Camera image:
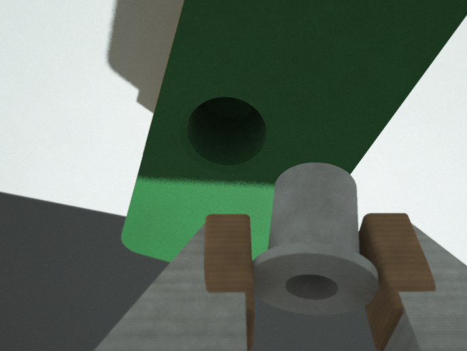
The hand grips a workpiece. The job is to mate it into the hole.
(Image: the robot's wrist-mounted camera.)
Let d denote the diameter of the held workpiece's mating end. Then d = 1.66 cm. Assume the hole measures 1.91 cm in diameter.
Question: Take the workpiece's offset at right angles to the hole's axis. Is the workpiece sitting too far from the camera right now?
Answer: Yes
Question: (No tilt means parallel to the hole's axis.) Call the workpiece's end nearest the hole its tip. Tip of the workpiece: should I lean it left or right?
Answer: Left.
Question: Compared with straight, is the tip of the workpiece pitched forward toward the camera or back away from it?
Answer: The tip is pitched forward toward the camera.
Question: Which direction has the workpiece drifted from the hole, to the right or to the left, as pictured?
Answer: It has drifted to the right.
